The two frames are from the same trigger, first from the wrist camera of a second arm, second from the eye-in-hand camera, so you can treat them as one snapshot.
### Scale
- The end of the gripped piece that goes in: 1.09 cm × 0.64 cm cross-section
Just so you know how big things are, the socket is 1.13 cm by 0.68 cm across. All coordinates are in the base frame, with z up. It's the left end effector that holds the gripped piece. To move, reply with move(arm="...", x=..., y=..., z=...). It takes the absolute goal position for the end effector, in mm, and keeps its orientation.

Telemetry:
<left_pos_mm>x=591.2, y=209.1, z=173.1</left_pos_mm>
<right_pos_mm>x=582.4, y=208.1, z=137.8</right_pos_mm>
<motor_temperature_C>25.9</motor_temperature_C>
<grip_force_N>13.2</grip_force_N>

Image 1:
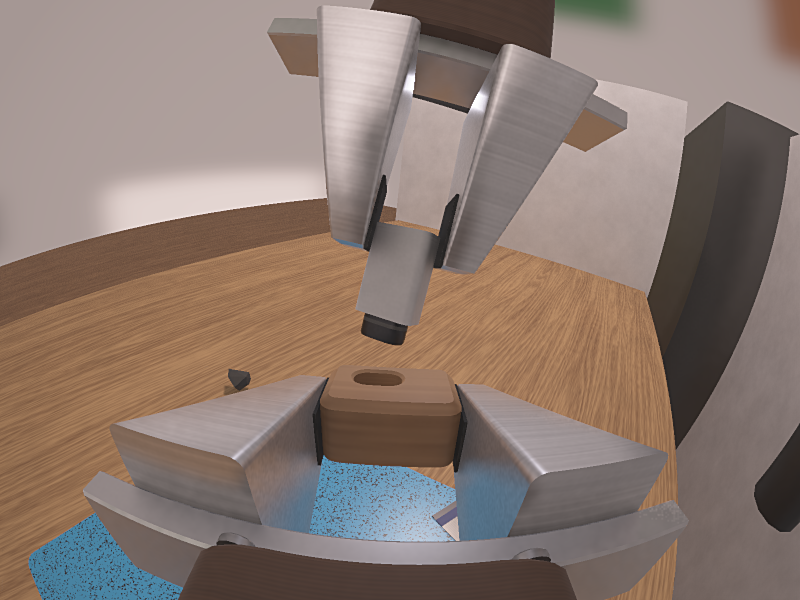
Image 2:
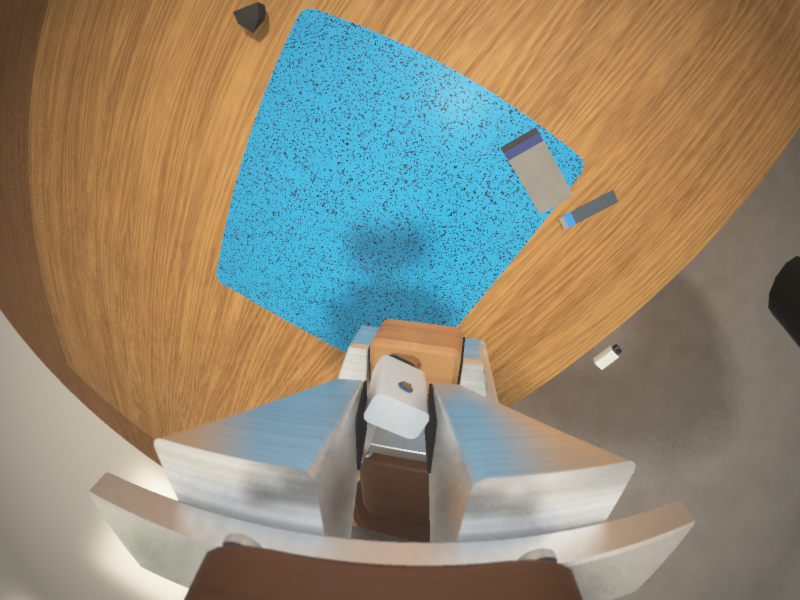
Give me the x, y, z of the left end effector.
x=591.2, y=209.1, z=173.1

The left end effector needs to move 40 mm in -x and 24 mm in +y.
move(arm="left", x=551.2, y=233.1, z=173.1)
